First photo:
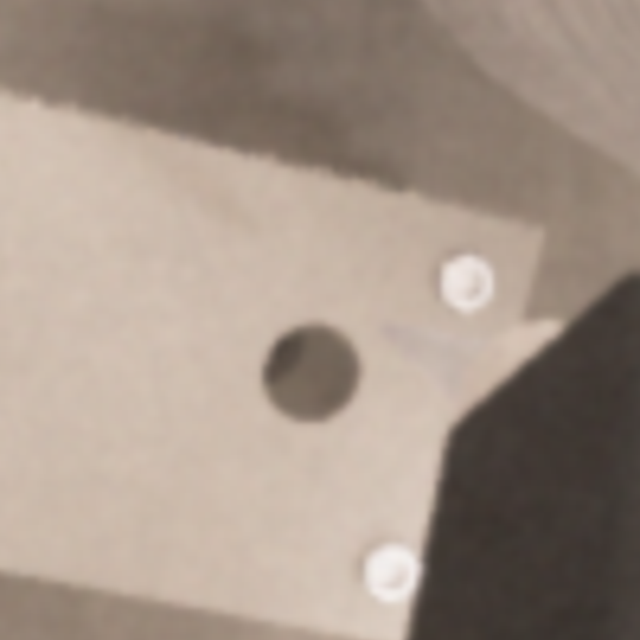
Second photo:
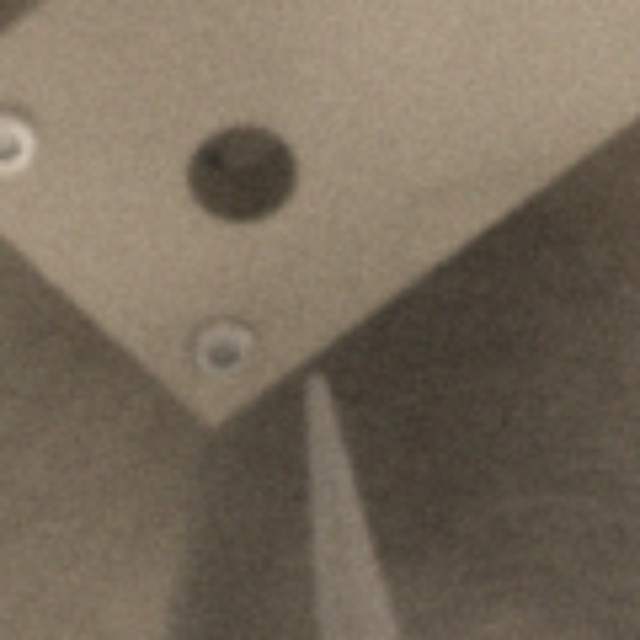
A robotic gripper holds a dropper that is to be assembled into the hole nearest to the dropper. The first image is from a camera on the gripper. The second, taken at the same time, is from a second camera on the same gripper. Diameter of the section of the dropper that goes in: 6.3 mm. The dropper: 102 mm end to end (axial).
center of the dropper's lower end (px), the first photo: [388, 330]
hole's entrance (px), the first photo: [312, 373]
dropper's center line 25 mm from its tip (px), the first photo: [480, 377]
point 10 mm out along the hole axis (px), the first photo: [340, 391]
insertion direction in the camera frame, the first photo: [-0.36, 0.05, 0.93]
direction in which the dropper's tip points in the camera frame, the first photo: [-0.36, 0.05, 0.93]
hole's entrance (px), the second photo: [242, 175]
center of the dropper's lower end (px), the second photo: [315, 381]
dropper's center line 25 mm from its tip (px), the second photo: [355, 626]
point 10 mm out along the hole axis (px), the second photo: [255, 260]
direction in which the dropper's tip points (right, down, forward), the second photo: [-0.11, -0.76, 0.64]
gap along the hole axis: 18 mm
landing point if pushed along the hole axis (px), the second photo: [290, 229]
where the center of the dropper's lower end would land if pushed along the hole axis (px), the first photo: [335, 303]
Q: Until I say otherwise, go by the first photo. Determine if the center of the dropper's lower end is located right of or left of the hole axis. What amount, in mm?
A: right, 2 mm
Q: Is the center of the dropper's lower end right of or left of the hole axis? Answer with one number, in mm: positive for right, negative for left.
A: 2
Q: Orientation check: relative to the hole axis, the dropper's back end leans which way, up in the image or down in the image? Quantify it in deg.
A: 0°
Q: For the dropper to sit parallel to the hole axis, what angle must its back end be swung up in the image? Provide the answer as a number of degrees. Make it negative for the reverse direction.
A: 0
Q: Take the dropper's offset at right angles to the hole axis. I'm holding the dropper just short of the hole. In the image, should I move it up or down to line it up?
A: down
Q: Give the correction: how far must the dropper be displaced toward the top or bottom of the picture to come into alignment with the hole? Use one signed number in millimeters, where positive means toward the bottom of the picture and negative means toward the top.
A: +5 mm
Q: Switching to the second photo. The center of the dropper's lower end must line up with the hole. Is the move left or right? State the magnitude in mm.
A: left, 3 mm
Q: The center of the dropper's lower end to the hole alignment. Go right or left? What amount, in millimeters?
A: left, 3 mm
